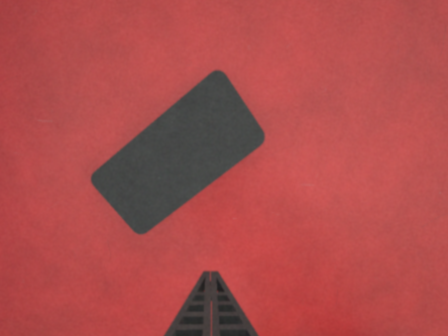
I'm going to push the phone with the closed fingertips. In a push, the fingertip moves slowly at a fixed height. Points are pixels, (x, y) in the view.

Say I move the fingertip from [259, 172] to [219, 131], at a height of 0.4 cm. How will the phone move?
It slides, and turns counterclockwise by about 20° (seen from above).
